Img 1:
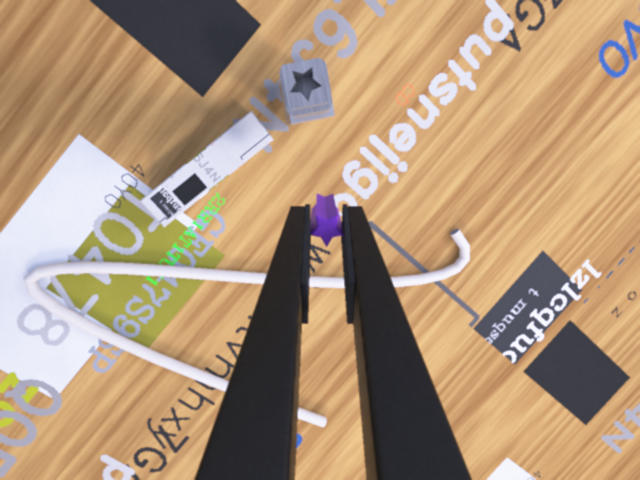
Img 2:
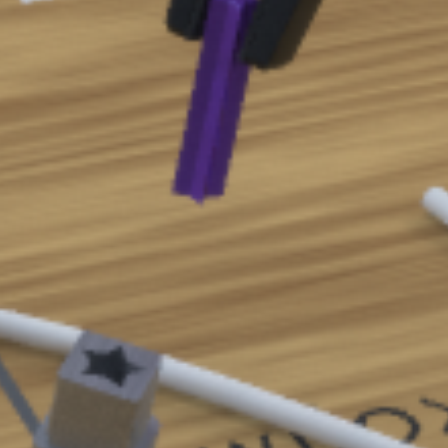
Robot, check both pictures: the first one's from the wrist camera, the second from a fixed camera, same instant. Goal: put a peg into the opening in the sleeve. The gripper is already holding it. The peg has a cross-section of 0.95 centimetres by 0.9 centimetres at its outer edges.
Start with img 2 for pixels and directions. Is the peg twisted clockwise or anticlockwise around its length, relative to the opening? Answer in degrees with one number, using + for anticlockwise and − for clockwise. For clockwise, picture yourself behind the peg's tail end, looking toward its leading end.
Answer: -10.4
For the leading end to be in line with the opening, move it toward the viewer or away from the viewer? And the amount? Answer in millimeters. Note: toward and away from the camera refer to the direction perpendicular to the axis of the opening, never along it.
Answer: toward, 42.0 mm
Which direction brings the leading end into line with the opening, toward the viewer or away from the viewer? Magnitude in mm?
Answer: toward, 42.0 mm
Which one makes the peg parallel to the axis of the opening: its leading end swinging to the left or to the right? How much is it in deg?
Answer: 0.0°
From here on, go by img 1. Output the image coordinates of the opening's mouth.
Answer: (304, 83)
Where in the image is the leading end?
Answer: (324, 204)
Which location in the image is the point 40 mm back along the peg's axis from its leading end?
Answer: (326, 228)
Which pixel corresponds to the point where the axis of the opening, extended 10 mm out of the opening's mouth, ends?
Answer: (303, 80)
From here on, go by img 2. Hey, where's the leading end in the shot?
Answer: (195, 191)
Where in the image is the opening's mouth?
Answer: (110, 365)
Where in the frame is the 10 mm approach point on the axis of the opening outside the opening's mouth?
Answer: (119, 318)
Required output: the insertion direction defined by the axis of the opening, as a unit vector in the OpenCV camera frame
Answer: [-0.15, 0.85, 0.51]
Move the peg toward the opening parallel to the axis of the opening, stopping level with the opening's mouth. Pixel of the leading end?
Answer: (185, 241)
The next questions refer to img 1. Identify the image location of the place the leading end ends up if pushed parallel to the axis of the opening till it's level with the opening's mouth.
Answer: (324, 199)
